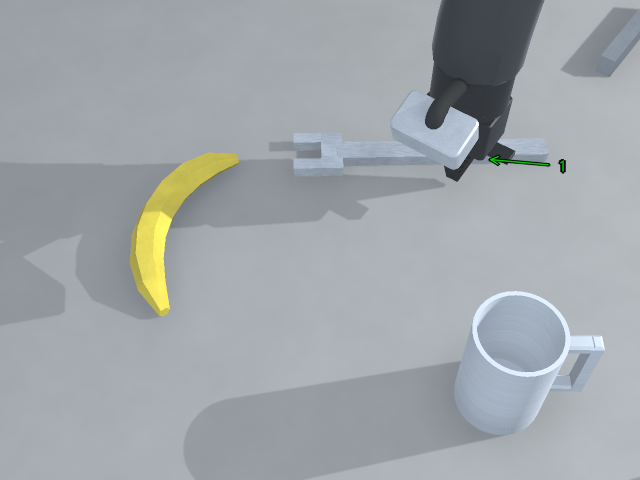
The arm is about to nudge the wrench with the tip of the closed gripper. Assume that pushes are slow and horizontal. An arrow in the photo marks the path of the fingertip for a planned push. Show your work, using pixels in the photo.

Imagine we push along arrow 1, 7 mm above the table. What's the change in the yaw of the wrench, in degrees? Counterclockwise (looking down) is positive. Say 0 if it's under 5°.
Center of mass: (408, 152)
Path: (548, 164) to (490, 159)
The line of the push goes through the center of mass.
That leaves almost no lever to turn it.
Answer: 0
